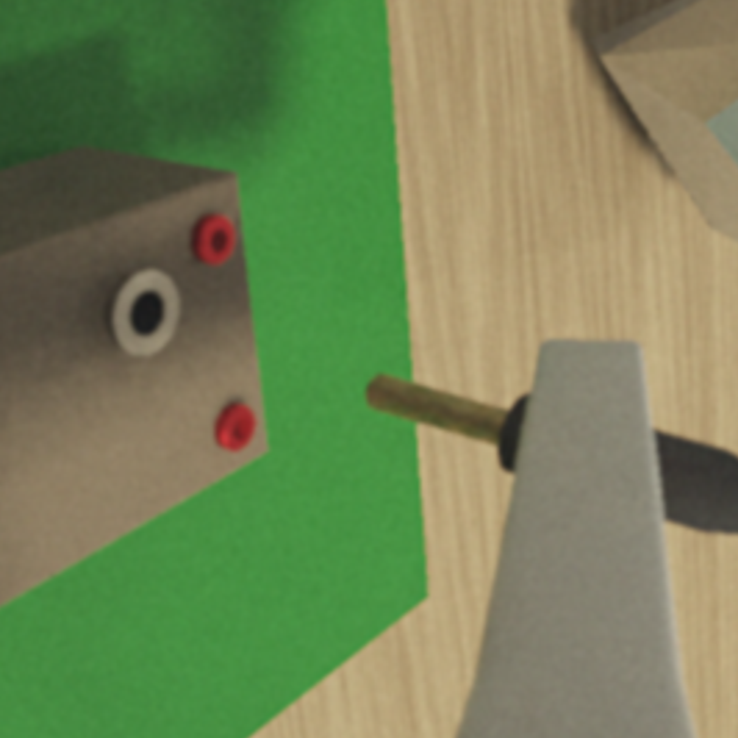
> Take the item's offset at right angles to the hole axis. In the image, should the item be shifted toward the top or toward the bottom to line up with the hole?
Toward the top
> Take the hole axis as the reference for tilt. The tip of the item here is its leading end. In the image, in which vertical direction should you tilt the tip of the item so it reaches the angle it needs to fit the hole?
Down
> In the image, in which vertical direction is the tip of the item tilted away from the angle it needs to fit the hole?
Up
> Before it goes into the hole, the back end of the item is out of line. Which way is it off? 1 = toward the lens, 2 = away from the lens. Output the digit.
2
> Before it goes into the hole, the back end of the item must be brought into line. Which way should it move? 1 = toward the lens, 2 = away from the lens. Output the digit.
1
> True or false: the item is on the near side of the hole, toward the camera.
False
